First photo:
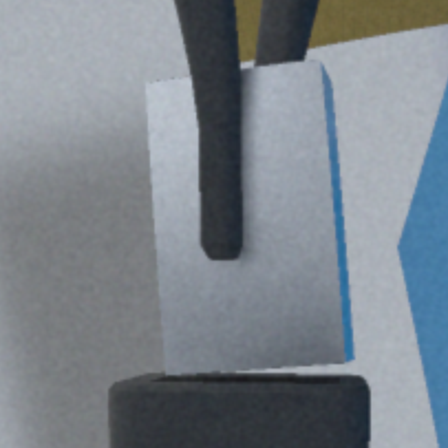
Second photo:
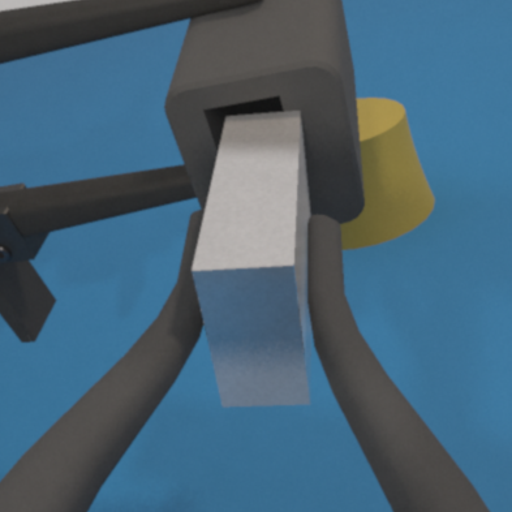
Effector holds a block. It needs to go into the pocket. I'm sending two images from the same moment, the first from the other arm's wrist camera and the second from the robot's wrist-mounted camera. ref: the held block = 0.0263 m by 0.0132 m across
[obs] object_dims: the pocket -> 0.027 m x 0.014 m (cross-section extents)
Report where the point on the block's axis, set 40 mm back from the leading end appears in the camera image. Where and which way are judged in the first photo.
[243, 105]

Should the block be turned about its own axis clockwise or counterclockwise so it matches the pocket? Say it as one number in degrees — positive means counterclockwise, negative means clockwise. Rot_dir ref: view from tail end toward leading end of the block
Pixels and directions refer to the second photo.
6

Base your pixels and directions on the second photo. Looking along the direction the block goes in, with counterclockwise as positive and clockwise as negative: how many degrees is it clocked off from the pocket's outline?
-6°

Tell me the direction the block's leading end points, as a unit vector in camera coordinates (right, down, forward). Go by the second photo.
[0.07, -0.59, 0.80]

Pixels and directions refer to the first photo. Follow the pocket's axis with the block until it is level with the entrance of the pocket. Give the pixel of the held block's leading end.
[262, 378]

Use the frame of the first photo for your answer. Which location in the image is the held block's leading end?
[263, 368]

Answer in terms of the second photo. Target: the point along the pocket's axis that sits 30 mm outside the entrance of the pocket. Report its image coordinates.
[247, 276]

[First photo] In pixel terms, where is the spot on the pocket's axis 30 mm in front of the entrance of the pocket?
[249, 176]

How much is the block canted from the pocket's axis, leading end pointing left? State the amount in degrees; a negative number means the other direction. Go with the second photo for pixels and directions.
-1

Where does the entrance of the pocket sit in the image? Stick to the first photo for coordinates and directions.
[247, 379]

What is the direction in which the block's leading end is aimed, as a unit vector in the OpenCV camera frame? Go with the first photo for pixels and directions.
[0.08, 1.00, 0.06]

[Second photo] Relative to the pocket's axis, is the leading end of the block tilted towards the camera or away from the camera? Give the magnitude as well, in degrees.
away, 5°

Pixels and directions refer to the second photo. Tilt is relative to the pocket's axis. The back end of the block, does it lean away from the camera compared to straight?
No

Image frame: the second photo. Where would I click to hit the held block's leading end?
[271, 176]

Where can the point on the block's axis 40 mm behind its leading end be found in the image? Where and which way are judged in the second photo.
[257, 322]

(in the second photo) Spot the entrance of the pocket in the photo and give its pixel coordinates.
[259, 164]

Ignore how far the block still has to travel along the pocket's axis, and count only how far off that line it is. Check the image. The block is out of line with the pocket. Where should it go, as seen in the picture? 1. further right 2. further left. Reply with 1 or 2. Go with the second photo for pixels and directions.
2

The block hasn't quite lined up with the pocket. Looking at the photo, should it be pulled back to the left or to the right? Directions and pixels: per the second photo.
It should be pulled back to the left.

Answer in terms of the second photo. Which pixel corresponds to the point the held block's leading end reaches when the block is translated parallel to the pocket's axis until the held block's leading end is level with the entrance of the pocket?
[271, 171]

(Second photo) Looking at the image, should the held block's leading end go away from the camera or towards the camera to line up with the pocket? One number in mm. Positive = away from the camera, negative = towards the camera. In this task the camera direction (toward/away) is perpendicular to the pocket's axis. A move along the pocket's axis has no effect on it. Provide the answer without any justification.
-1.4

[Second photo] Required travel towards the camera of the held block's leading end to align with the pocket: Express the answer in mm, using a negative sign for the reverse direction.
1.4

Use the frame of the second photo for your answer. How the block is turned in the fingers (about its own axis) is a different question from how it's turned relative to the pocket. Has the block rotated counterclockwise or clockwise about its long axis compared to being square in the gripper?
counterclockwise

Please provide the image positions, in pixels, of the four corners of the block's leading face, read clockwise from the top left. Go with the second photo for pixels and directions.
[226, 116], [300, 110], [312, 231], [245, 235]
